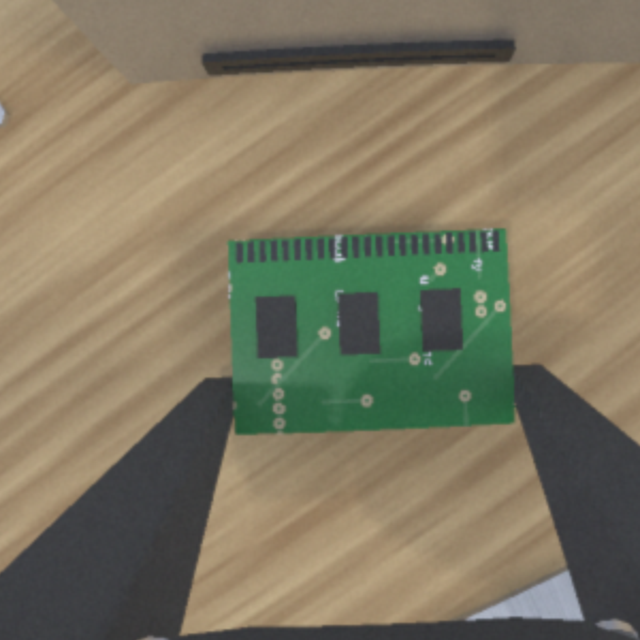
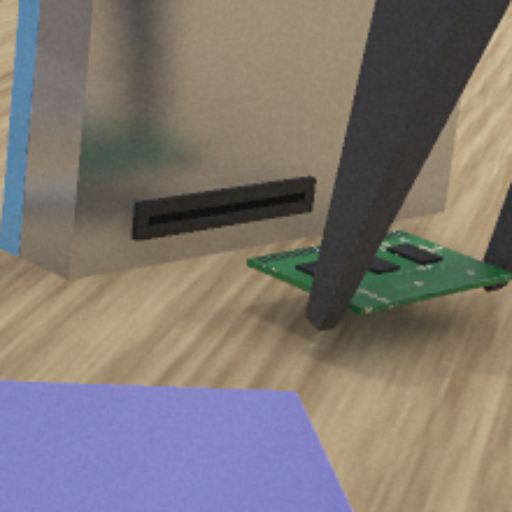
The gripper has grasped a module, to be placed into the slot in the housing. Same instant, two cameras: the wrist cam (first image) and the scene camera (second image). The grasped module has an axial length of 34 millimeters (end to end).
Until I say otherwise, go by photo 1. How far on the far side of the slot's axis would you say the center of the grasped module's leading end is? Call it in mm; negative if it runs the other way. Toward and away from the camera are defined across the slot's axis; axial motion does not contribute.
-0.2
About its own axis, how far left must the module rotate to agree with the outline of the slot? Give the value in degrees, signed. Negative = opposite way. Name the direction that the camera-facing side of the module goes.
0
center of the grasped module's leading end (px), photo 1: (366, 234)
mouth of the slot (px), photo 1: (358, 60)
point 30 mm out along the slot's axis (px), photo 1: (366, 228)
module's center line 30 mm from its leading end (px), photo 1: (374, 409)
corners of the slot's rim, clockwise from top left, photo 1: (221, 66), (495, 54), (494, 57), (223, 70)
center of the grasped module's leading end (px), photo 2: (326, 246)
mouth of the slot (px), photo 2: (230, 208)
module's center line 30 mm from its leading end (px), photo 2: (427, 288)
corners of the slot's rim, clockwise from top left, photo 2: (149, 216), (305, 191), (304, 200), (148, 225)
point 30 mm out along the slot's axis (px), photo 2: (322, 246)
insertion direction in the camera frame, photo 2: [-0.72, -0.27, 0.64]
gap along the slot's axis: 31.1 mm
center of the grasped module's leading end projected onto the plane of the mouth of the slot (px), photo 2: (230, 207)
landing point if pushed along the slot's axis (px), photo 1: (358, 60)
